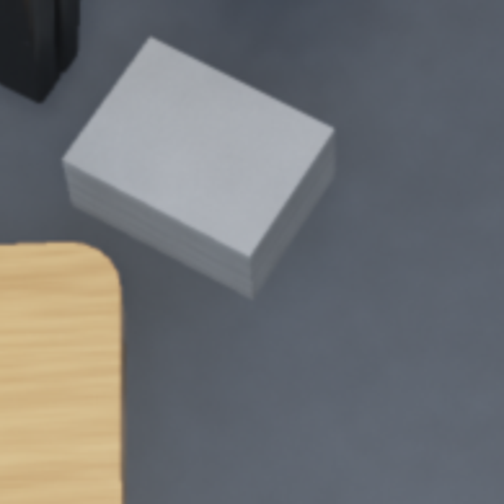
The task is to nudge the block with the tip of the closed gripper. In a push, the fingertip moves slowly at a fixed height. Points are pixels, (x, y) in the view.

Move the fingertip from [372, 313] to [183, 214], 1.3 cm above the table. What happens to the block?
It slides, and turns clockwise by about 20° (seen from above).
